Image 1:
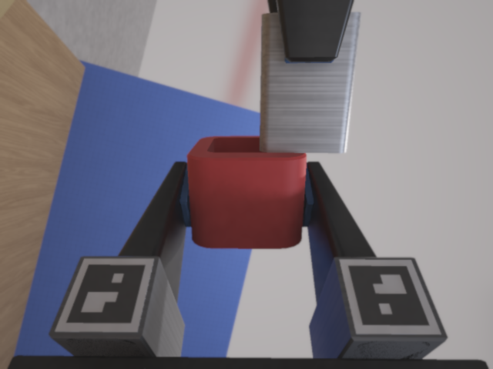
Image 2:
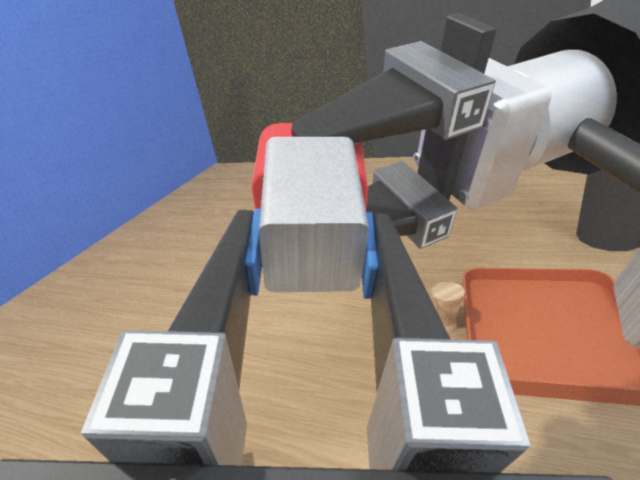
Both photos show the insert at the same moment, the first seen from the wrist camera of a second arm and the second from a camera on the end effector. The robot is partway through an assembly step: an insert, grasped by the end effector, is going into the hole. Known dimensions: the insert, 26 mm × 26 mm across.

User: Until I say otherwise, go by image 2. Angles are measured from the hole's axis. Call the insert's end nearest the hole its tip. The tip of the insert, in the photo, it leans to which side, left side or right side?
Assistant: left

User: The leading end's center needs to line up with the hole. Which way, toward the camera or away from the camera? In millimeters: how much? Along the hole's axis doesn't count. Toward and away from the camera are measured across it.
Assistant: Away, 16.5 mm

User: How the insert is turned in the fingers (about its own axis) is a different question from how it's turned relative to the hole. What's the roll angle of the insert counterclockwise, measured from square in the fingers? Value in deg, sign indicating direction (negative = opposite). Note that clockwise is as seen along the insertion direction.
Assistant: 0

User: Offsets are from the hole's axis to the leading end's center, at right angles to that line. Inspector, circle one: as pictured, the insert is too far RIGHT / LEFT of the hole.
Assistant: Right

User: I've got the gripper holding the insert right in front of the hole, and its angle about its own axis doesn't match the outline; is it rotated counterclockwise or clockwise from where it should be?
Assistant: It's rotated 3° clockwise from where it should be.

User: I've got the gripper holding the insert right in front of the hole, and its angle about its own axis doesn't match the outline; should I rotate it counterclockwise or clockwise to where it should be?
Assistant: Rotate it 3° counterclockwise.

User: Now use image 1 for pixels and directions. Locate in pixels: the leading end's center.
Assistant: (298,142)

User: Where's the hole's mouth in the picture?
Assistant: (249,144)

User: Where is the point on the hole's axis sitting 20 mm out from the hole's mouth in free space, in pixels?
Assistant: (249,82)

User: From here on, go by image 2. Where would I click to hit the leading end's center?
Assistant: (309,173)

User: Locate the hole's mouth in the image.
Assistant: (305,210)

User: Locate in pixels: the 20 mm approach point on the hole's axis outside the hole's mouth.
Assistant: (304,253)

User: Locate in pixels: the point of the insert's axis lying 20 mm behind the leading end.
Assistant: (311,215)

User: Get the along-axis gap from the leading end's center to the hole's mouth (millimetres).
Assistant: 0.7 mm

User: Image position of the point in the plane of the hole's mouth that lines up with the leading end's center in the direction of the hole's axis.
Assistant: (309,171)

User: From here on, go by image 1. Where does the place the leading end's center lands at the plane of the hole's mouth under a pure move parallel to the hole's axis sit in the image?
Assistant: (298,145)
